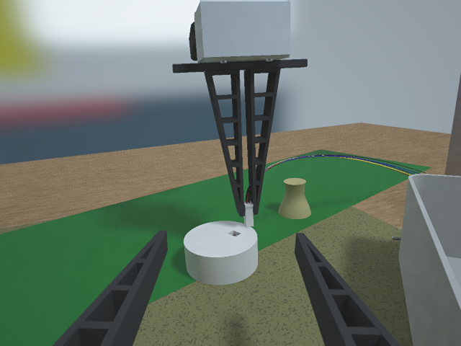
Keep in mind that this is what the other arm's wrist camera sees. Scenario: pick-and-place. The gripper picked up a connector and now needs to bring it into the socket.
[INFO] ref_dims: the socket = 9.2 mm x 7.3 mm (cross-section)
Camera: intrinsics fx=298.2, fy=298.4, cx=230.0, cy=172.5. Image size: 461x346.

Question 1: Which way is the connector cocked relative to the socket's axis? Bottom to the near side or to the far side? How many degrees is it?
near side, 1°
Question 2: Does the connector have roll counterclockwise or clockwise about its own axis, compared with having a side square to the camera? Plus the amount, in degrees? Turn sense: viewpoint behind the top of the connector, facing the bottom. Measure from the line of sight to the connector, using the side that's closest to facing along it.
Can't tell exactly from this view: somewhere between 4° counterclockwise and 53° counterclockwise. A closer look or another angle would help.
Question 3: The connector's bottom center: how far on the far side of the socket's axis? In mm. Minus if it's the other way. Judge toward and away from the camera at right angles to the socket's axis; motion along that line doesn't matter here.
14.3
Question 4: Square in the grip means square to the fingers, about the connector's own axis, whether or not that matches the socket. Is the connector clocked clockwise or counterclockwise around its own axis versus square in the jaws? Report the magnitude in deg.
Hard to tell from this view: probably between 28° clockwise and 21° counterclockwise. I'd look again from closer, or from another side.
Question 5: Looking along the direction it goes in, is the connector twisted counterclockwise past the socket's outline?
No.
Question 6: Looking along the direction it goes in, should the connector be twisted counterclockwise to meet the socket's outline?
Yes.
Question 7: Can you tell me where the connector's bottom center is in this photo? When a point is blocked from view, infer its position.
(248, 224)
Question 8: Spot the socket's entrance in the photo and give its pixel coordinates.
(234, 233)
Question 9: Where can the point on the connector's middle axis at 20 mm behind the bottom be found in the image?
(247, 203)
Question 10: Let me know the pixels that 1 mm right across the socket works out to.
1.2
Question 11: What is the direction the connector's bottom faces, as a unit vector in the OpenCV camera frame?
[0.07, 0.96, 0.26]
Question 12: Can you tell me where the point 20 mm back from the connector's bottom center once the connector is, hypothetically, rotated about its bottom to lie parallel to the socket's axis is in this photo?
(248, 204)
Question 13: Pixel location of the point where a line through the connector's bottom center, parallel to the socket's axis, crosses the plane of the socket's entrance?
(248, 225)
